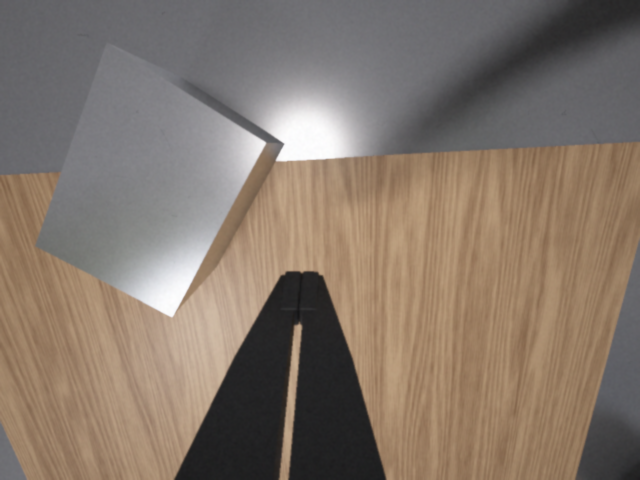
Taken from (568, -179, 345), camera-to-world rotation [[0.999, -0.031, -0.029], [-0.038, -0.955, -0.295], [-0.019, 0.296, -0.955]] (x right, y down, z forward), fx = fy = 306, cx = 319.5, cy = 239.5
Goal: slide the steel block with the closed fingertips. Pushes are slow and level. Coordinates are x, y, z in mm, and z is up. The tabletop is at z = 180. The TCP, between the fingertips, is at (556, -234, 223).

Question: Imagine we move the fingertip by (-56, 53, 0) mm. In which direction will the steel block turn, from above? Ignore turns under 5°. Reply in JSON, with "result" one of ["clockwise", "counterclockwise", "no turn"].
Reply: {"result": "counterclockwise"}
